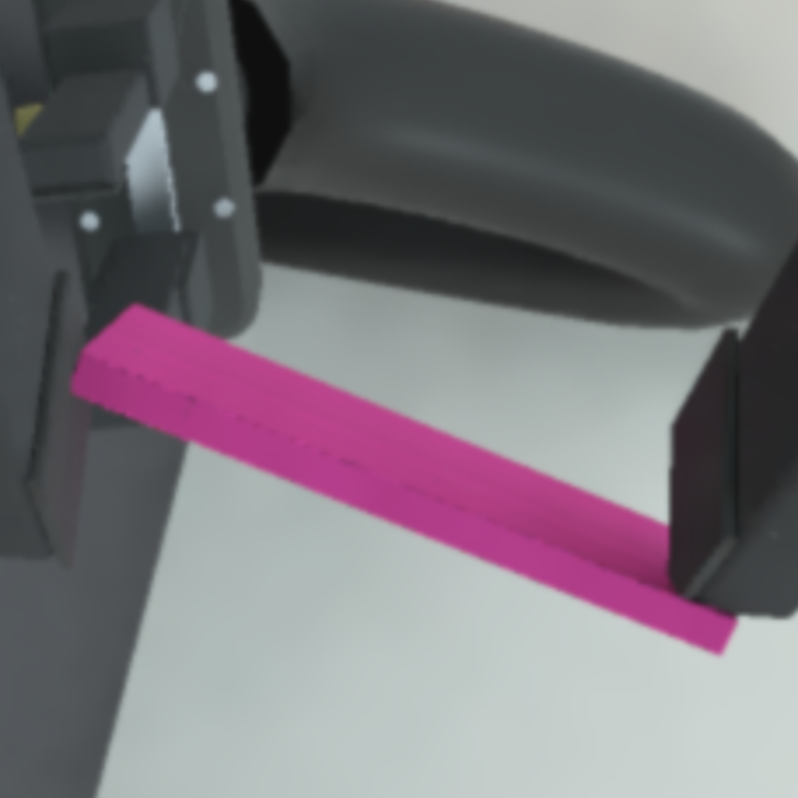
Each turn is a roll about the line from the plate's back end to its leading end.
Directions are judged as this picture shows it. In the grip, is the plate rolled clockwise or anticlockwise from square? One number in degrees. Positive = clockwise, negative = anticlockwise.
18

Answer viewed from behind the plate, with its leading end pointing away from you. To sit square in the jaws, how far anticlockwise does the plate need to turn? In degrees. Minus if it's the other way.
18

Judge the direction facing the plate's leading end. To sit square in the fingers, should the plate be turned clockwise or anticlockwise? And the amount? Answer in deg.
clockwise, 18°

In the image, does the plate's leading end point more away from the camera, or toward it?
away
